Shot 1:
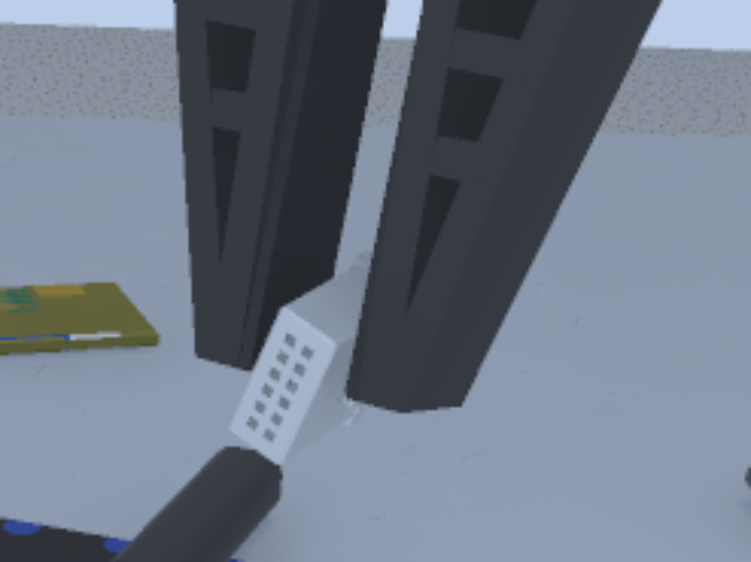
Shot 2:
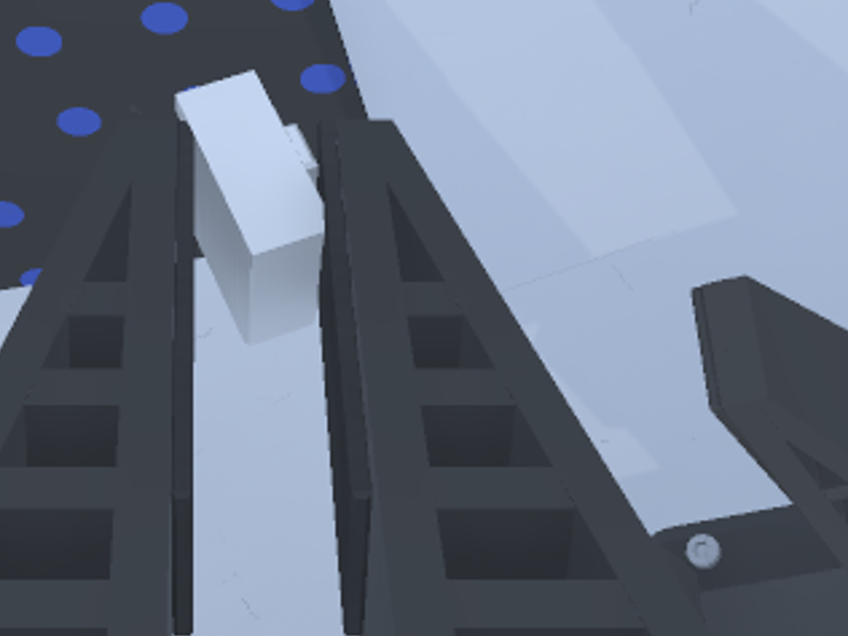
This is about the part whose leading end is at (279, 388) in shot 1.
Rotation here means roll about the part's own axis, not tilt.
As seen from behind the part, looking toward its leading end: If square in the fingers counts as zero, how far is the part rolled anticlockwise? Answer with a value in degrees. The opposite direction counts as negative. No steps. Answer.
22

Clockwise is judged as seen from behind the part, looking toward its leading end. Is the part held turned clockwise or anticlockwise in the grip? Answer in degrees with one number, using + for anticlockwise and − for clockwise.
22

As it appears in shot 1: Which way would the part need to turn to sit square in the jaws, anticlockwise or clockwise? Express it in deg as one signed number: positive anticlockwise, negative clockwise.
22
